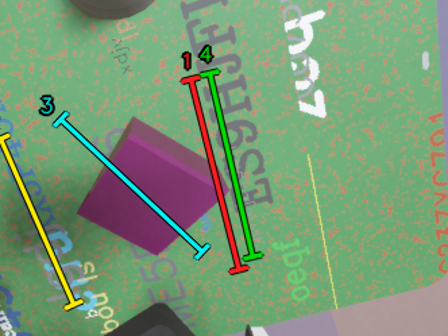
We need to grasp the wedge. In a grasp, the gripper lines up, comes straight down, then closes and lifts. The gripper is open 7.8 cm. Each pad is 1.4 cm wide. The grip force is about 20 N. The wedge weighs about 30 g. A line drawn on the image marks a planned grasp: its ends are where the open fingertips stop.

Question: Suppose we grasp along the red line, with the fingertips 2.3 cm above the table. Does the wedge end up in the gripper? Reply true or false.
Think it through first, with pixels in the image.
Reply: Open fingertips: (190, 79) and (238, 269)
Way in: clear.
The fingers overlap it by 0.6 cm from their tips.
They meet a corner or a slope.
That's too steep for friction to hold.
Answer: false
